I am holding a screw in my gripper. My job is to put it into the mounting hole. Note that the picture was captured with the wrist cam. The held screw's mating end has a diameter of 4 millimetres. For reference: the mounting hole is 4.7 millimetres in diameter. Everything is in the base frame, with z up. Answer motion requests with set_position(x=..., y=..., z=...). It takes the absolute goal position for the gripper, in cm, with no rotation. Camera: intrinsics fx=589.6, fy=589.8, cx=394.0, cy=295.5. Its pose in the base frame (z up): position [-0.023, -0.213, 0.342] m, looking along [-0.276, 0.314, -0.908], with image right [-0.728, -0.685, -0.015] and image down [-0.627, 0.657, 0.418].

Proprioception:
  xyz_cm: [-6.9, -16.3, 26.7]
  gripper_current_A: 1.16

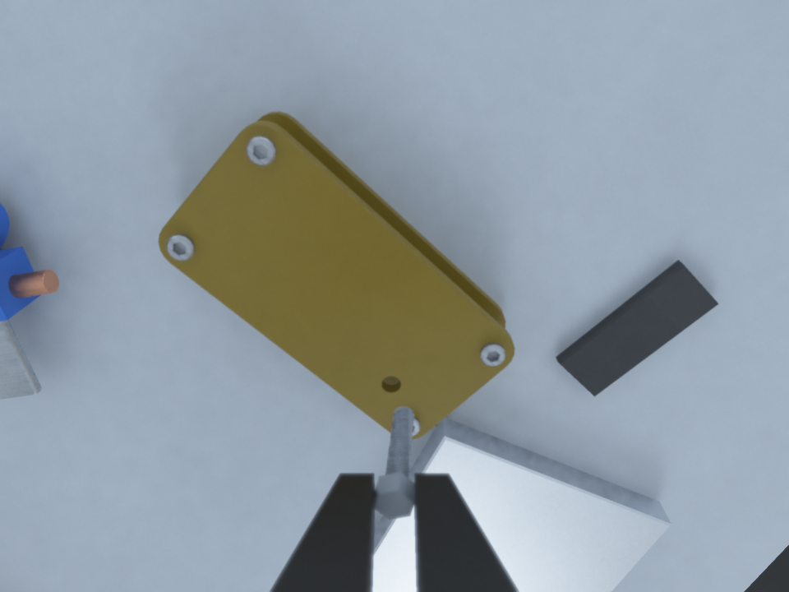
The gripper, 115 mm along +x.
set_position(x=4.6, y=-16.3, z=26.7)
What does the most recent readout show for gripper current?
1.16 A
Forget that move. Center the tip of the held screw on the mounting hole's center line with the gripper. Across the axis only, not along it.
set_position(x=-7.4, y=-15.3, z=26.7)
